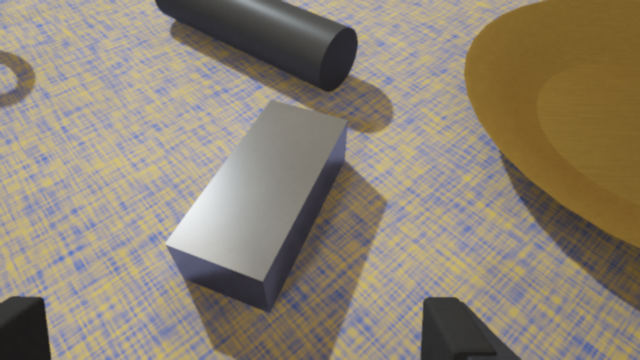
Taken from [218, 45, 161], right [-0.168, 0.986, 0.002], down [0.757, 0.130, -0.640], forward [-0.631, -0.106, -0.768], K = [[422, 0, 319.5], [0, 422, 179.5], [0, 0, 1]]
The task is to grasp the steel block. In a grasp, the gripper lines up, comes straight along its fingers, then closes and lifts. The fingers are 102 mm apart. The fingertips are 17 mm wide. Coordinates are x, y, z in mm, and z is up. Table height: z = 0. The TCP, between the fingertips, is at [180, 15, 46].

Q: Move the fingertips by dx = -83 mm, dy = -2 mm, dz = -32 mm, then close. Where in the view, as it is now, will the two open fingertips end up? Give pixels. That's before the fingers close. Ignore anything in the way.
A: [183, 175] and [406, 175]

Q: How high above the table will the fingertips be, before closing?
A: 15 mm

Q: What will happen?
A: It's held firmly, and lifts cleanly.

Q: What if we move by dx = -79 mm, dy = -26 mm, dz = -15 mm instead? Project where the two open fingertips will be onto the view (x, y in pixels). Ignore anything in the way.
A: [117, 149] and [357, 150]
